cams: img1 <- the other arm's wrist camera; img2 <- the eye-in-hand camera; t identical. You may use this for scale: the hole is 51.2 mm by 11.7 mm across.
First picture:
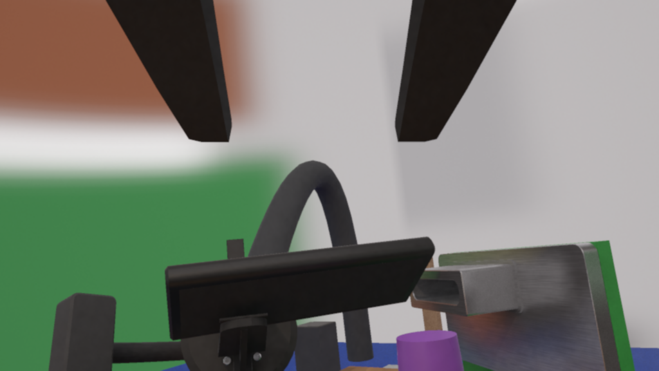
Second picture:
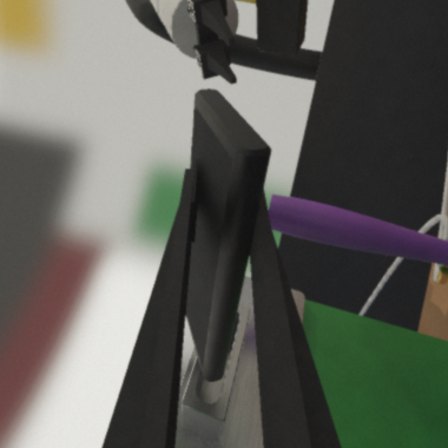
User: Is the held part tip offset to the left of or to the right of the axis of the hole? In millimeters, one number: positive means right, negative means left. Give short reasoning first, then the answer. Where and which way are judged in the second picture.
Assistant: Tip at [200, 333], hole at [219, 350]
Gap along the axis ≈ 8.0 mm
Pushed straight in, it lands at [200, 341]
Its miss has a component of 20.4 px left
Scale that way ≈ 1.88 px/mm
Offset = 20.4 / 1.88 = 10.9 mm
Answer: -10.9
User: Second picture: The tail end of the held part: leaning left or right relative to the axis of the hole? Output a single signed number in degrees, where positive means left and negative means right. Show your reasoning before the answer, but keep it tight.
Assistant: Tip at [200, 333]
50 mm back along its center line: [208, 269]
If it were straight, that would be at [204, 274]
The difference has a component of 3.2 px right
At about 2.26 px/mm, that's 3.2 / 2.26 = 1.4 mm
Its tail end leans asin(1.4 / 50) = 2° that way, so its tip points left
Answer: -2
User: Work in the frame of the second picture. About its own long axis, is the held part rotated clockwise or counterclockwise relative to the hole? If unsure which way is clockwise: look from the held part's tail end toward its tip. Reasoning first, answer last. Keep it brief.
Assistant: Across its tip, its midline runs from [193, 335] to [207, 332]
Matched to the hole, that would run from [193, 331] to [207, 336]
So it's rolled about 34° counterclockwise
Answer: counterclockwise
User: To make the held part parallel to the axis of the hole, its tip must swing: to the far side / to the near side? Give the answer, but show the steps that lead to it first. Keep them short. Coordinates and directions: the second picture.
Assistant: Tip at [200, 333]
50 mm back along its center line: [208, 269]
If it were straight, that would be at [204, 274]
The difference has a component of 5.4 px to the far side
At about 1.85 px/mm, that's 5.4 / 1.85 = 2.9 mm
Its tail end leans asin(2.9 / 50) = 3° that way, so its tip points to the near side
Answer: far side
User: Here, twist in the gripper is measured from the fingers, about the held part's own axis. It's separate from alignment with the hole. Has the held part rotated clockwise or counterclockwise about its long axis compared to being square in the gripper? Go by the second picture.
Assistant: counterclockwise
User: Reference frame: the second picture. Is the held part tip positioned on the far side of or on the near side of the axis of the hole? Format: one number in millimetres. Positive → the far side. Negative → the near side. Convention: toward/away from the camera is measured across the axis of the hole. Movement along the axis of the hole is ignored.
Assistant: 3.2
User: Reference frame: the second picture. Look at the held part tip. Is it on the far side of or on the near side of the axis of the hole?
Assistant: far side
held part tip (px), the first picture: [417, 270]
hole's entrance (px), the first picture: [433, 290]
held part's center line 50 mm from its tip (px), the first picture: [327, 283]
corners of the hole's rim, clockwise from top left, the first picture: [411, 278], [456, 280], [460, 305], [413, 299]
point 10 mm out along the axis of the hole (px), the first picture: [415, 293]
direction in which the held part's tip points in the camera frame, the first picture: [0.94, -0.06, 0.33]
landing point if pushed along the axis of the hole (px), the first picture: [431, 269]
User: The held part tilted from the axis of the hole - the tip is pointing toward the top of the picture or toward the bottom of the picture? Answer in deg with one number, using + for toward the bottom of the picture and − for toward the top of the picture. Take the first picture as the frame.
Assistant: -1
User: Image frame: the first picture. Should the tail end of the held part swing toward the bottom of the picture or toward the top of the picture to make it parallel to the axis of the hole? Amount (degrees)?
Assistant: up, 1 deg
